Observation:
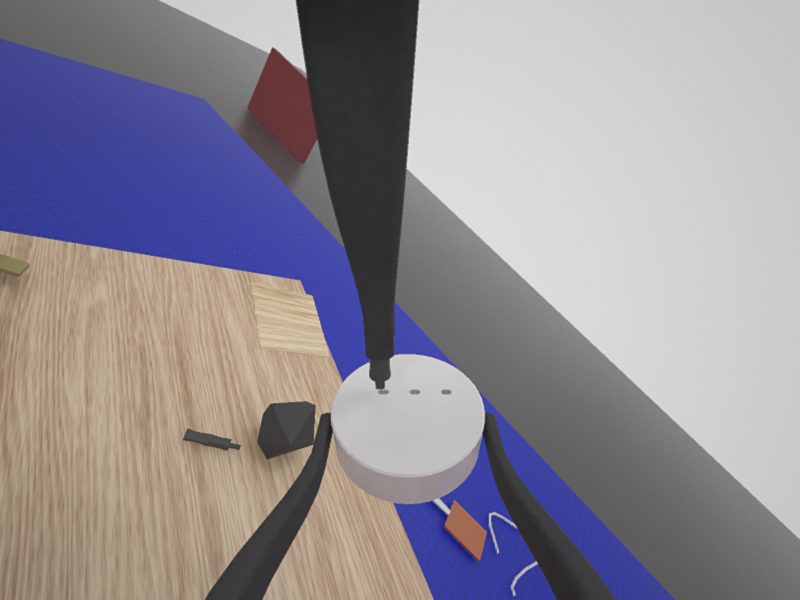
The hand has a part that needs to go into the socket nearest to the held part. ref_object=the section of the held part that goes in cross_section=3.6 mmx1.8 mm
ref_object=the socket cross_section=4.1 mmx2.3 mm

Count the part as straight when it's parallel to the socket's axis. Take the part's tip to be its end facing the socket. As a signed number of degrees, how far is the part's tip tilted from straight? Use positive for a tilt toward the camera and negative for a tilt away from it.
-5°
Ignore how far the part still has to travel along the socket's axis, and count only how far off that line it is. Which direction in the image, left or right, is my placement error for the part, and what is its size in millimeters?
Left, 1.1 mm
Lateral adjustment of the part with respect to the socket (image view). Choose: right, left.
Right
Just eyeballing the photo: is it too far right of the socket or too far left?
It's too far left.
